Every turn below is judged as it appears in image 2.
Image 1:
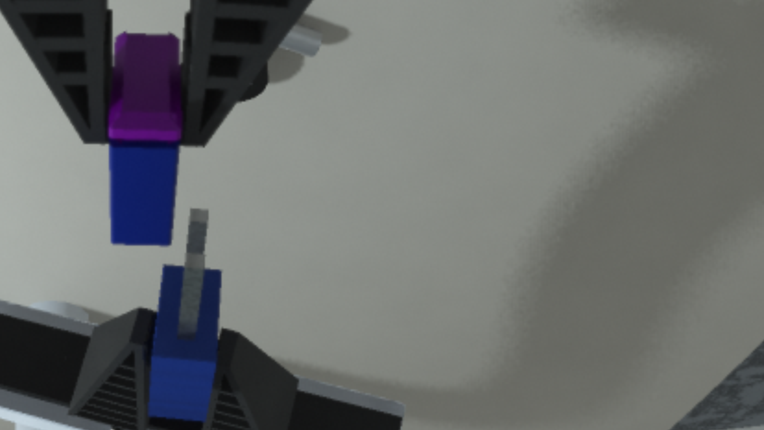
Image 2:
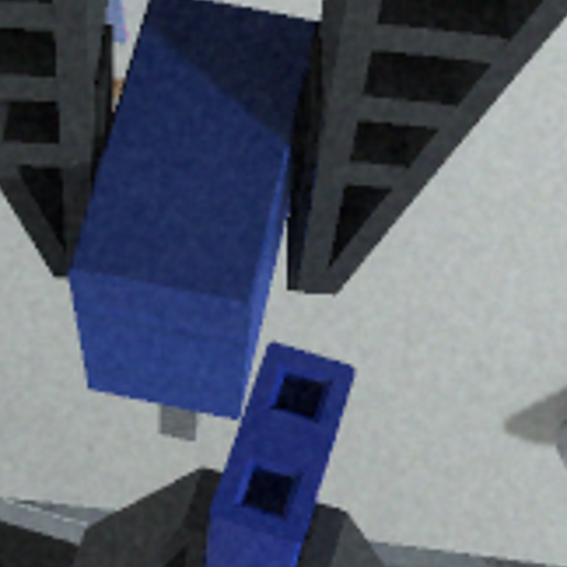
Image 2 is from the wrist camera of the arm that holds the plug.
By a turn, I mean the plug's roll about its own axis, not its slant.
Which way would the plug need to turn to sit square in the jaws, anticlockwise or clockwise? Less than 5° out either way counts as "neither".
anticlockwise

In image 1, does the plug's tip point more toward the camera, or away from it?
toward
